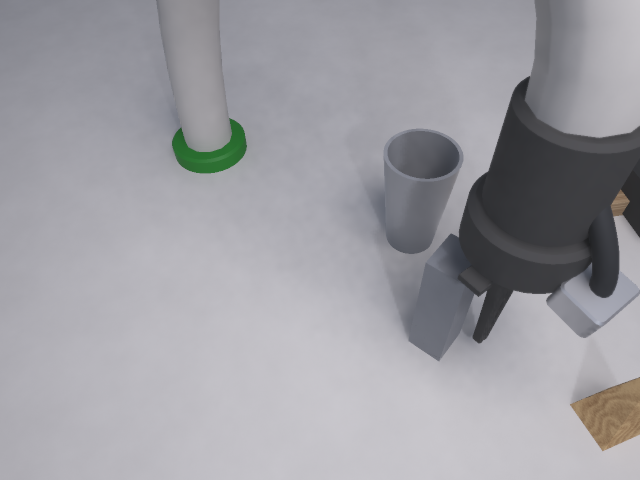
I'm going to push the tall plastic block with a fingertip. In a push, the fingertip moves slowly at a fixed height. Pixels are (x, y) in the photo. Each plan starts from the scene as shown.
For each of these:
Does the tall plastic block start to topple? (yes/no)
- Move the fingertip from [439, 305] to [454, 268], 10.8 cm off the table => yes
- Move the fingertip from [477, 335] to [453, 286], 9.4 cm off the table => yes
